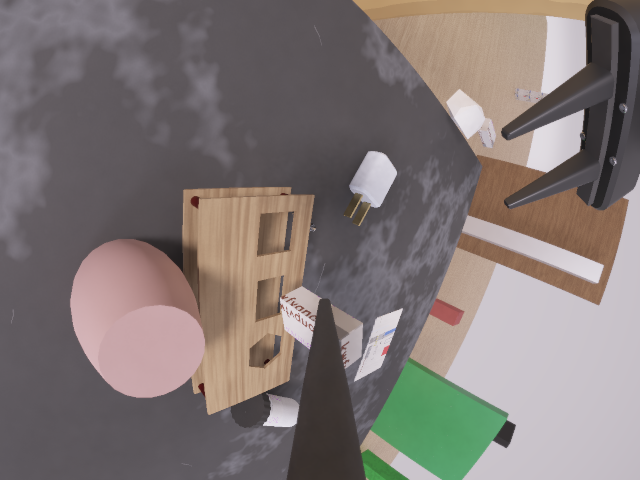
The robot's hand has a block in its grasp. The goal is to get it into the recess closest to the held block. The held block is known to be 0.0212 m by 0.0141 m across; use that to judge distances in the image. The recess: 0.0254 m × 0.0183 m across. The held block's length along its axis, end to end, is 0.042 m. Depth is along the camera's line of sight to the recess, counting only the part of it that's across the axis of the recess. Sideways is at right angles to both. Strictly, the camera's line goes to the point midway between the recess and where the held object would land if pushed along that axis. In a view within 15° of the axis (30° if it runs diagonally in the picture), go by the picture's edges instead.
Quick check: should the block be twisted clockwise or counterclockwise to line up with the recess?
clockwise

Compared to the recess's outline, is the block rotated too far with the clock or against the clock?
against

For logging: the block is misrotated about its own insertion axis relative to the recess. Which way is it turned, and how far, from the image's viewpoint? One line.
counterclockwise 13 degrees

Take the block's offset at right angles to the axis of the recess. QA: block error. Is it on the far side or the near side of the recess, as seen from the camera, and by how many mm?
Far side, 3.0 mm

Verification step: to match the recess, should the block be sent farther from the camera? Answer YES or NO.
NO

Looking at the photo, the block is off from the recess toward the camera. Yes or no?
No

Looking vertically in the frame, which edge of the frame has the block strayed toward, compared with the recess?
The top edge

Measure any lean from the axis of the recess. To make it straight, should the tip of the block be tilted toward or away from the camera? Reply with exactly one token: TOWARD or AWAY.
TOWARD
